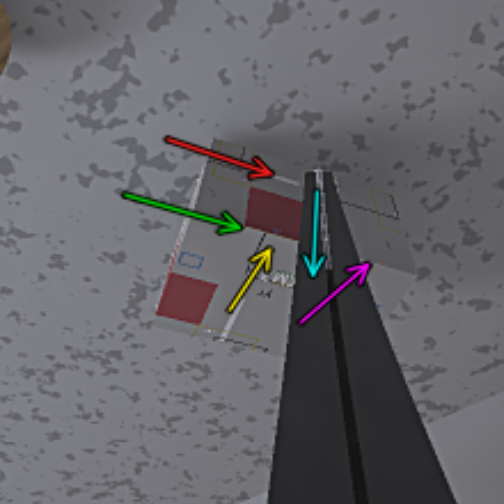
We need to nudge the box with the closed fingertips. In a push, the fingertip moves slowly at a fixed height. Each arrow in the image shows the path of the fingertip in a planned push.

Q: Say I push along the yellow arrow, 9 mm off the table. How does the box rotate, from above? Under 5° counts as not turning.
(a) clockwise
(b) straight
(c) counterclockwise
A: b

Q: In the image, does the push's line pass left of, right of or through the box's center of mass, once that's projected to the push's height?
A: Through it

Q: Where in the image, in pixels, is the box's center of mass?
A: (280, 255)

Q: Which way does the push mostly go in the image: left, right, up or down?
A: up

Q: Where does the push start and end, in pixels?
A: From (229, 310) to (269, 250)
